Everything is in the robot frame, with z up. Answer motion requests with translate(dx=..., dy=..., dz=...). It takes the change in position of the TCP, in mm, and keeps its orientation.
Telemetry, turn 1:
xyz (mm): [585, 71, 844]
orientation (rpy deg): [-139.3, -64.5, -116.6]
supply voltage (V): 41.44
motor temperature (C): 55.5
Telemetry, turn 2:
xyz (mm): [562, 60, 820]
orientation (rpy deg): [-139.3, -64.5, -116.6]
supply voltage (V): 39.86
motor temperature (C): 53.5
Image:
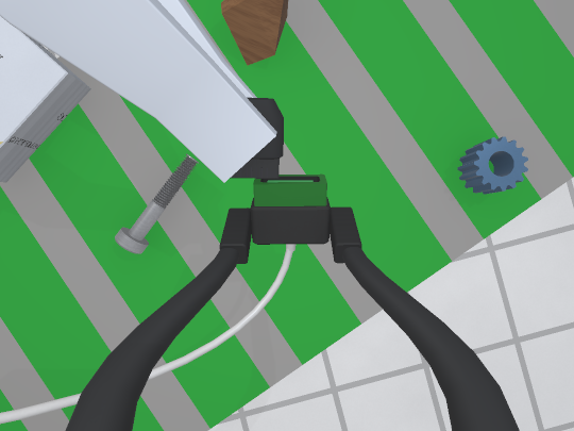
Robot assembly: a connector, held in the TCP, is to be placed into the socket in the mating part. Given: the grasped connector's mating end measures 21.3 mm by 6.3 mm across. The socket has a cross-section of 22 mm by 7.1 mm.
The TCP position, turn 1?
[585, 71, 844]

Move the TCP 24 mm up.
translate(dx=0, dy=0, dz=24)
